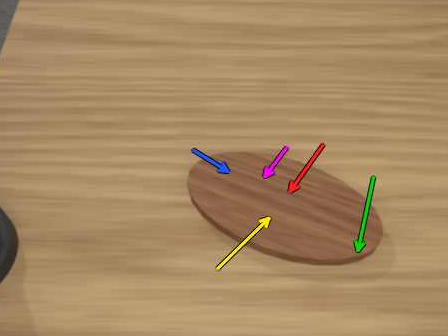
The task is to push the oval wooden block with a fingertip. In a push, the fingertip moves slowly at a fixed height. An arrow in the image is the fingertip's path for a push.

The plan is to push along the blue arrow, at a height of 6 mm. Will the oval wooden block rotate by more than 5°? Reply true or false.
false
